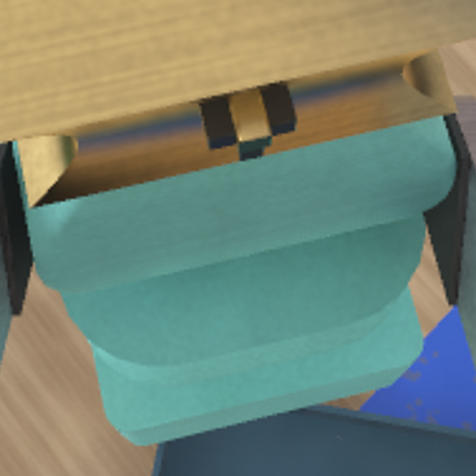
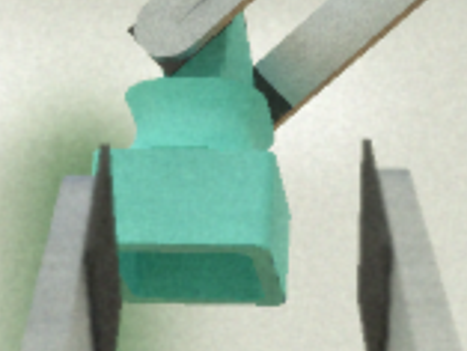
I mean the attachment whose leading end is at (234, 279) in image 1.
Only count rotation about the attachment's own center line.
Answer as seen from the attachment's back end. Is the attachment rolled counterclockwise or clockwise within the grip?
counterclockwise

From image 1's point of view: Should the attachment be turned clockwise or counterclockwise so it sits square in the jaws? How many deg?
12 deg clockwise

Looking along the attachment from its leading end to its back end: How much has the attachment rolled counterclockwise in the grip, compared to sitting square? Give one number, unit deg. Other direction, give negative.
-12

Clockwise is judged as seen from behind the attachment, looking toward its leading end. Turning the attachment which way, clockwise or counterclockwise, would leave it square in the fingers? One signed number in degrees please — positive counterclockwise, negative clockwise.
-12
